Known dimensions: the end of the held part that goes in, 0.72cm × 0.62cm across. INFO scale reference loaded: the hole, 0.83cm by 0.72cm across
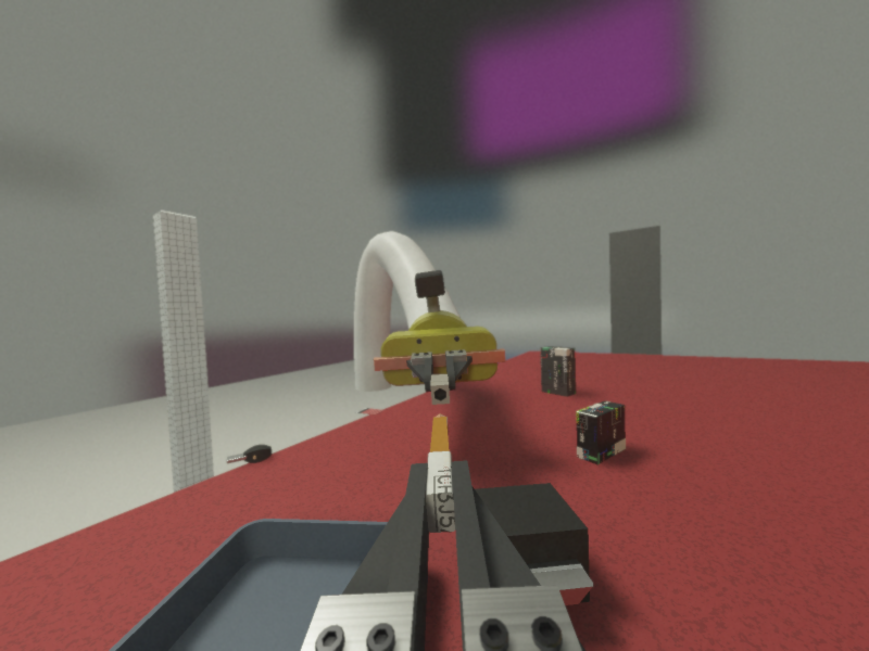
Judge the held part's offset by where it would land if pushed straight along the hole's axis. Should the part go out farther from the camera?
Yes
